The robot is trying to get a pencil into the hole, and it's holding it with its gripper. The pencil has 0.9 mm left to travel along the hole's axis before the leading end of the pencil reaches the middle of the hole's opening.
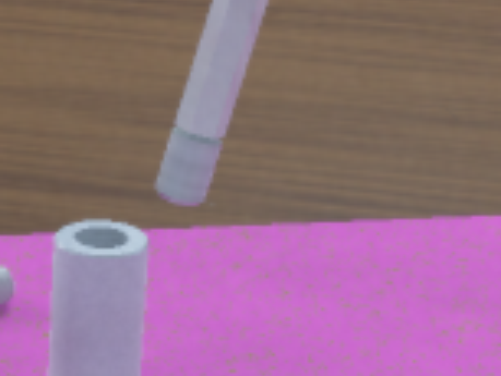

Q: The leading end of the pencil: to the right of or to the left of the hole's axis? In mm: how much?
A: Right, 11 mm
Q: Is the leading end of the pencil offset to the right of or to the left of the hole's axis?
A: Right
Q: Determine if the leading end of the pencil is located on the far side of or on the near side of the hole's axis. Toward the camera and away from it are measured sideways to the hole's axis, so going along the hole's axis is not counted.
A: Far side
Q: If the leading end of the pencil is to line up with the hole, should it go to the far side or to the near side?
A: Near side
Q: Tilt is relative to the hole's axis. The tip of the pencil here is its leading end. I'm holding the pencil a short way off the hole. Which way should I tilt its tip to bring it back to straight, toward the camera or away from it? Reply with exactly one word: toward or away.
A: away
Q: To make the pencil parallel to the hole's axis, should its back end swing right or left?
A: Left
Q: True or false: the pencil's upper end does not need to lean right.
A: true
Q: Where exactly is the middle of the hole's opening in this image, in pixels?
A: (101, 237)
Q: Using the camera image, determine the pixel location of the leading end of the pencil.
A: (177, 199)
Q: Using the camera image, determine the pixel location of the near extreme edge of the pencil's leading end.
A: (178, 204)
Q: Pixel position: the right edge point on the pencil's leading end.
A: (196, 204)
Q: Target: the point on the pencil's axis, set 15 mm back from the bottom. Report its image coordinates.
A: (205, 110)
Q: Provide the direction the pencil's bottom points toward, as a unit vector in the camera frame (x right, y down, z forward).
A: [-0.24, 0.90, 0.36]
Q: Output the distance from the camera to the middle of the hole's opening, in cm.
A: 31.2 cm
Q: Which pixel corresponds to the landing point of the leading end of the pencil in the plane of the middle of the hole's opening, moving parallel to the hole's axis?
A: (177, 204)
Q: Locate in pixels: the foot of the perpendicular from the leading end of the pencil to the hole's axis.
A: (101, 232)
